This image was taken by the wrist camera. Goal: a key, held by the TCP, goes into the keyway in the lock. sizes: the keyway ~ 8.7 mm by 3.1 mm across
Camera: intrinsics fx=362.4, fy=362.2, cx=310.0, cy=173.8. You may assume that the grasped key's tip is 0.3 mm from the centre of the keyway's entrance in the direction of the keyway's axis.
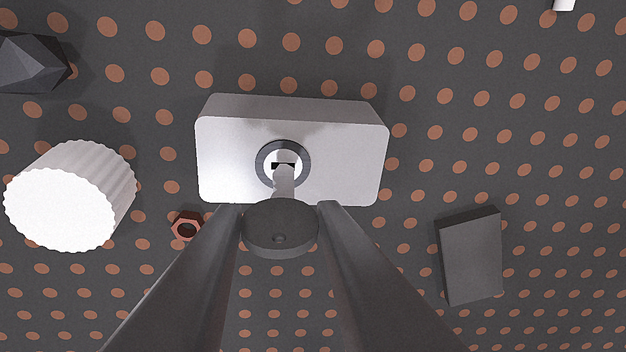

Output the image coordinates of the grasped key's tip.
(283, 166)
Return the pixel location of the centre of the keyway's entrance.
(283, 166)
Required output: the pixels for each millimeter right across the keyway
2.7
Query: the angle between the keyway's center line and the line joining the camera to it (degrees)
27°
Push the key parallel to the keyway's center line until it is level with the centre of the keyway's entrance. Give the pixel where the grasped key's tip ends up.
(283, 166)
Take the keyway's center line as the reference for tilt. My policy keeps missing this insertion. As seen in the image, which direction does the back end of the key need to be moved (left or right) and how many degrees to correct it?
Right, 3 degrees
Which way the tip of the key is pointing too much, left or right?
It points too much to the right.
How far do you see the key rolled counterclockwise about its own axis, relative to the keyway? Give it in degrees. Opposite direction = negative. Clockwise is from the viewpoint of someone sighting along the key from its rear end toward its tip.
4
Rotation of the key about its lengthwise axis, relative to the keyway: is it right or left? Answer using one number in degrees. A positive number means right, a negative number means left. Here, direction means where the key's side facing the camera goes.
-4
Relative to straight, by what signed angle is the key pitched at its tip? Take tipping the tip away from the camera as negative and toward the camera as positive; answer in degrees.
+5°
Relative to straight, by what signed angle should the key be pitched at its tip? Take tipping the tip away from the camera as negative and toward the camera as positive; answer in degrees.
-5°
